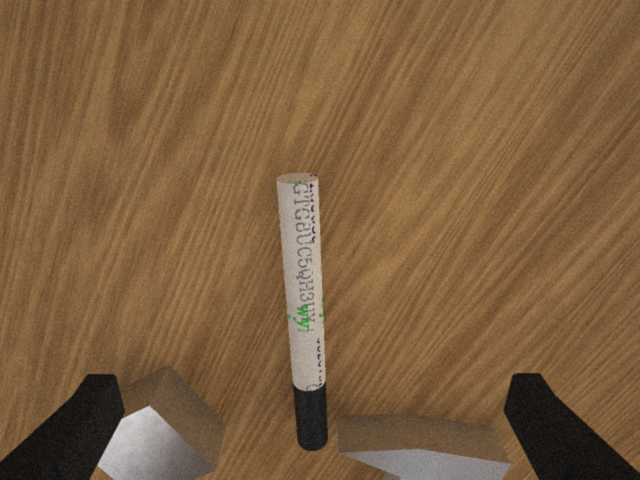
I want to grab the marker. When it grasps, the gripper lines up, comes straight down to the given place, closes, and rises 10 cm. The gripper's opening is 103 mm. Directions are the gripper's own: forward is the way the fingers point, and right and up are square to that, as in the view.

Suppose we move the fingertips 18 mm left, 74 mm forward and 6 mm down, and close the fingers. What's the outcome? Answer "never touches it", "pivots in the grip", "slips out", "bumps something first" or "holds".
holds

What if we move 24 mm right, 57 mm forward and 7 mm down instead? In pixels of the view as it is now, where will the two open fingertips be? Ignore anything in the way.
[247, 299] and [504, 299]

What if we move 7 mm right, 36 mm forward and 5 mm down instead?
[188, 326] and [481, 326]

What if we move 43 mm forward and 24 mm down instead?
[181, 357] and [448, 356]
